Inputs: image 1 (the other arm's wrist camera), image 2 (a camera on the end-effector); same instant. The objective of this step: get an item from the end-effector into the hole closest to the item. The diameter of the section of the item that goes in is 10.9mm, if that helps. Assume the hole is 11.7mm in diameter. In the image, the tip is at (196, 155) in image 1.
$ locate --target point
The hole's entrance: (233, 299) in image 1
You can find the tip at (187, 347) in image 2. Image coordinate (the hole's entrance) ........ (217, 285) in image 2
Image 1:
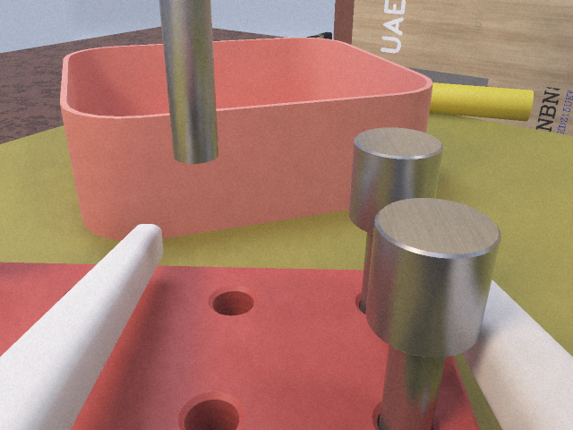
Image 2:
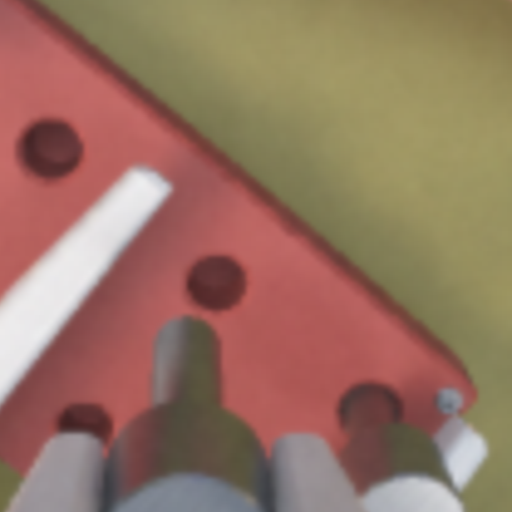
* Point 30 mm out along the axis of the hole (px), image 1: (229, 204)
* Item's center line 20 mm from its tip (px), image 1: (190, 72)
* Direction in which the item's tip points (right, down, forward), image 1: [-0.01, 0.89, 0.46]
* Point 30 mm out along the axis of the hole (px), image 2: (221, 342)
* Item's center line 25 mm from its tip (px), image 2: (187, 413)
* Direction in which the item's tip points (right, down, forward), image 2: [0.00, -0.42, 0.91]
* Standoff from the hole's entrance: 0.043 m
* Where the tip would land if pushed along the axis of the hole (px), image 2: (187, 263)
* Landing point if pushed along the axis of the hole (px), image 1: (206, 300)
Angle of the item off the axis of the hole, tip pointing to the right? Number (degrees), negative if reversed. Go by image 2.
0
